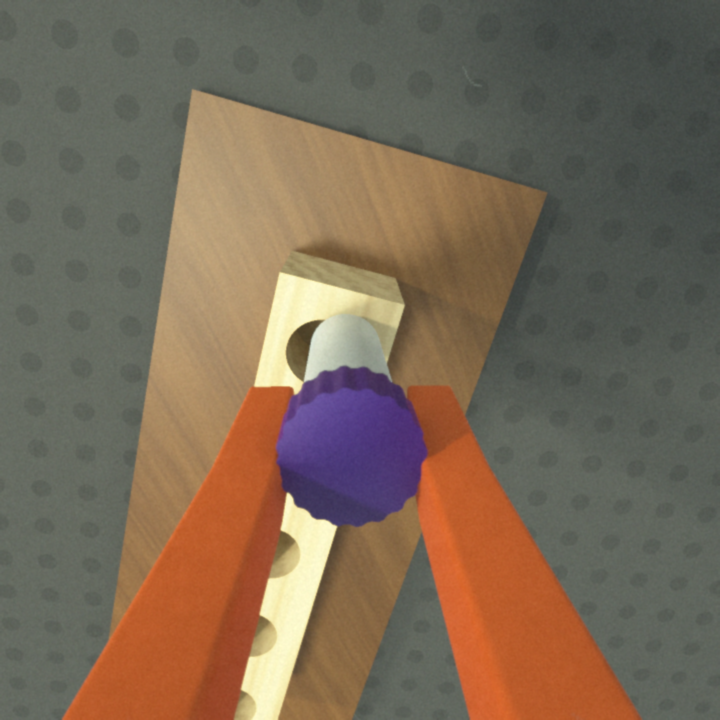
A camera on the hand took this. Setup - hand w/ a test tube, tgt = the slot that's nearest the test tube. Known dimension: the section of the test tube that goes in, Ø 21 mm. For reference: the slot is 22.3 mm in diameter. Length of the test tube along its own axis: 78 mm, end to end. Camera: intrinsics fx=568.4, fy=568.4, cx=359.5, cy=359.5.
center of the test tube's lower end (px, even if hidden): (345, 347)
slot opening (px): (321, 354)
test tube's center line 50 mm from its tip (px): (348, 404)
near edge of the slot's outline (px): (324, 319)
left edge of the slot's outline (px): (285, 351)
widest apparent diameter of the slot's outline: 72 px
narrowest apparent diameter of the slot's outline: 67 px
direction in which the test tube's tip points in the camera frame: [-0.04, -0.27, 0.96]
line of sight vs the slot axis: 20°
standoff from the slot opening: 2.7 mm
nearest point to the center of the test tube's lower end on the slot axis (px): (321, 357)
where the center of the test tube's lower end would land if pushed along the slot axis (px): (345, 344)
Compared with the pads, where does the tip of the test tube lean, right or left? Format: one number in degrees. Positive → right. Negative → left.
-1
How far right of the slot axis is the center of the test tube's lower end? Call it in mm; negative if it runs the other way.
7.1
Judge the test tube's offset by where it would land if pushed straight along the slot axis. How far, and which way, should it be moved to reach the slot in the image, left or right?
7.1 mm left
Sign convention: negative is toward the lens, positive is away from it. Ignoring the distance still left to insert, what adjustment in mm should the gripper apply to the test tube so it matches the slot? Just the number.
3.8
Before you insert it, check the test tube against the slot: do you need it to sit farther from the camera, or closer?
Farther
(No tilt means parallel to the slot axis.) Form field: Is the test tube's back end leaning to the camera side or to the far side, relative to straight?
The back end leans 5° to the camera side.
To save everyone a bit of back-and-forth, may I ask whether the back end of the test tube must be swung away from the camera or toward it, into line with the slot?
Away
